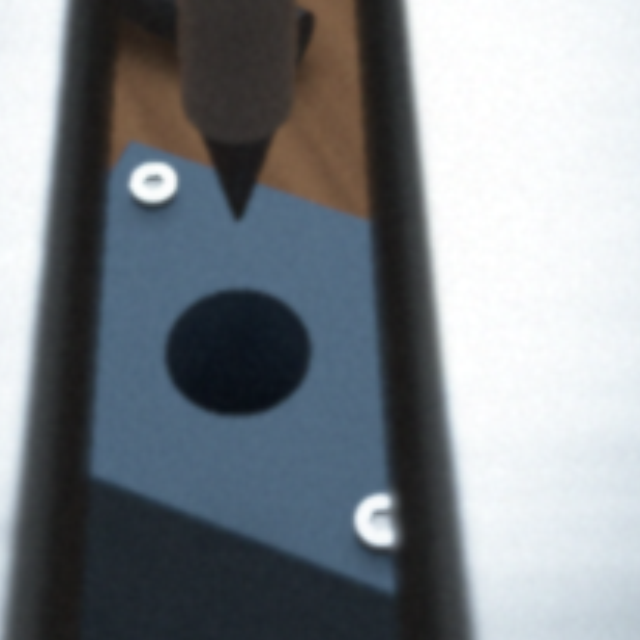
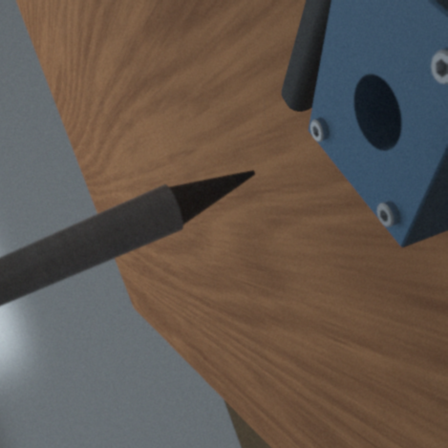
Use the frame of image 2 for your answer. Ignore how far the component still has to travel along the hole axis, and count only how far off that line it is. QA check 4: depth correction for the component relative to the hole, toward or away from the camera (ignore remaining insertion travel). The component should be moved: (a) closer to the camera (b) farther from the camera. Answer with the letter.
b
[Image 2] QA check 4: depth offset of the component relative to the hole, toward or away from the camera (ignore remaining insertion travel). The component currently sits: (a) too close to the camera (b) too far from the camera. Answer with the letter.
a
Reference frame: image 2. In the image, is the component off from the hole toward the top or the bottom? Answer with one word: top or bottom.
bottom
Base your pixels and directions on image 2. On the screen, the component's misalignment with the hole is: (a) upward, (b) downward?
(b) downward
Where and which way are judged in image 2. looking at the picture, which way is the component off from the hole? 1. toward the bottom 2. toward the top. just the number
1
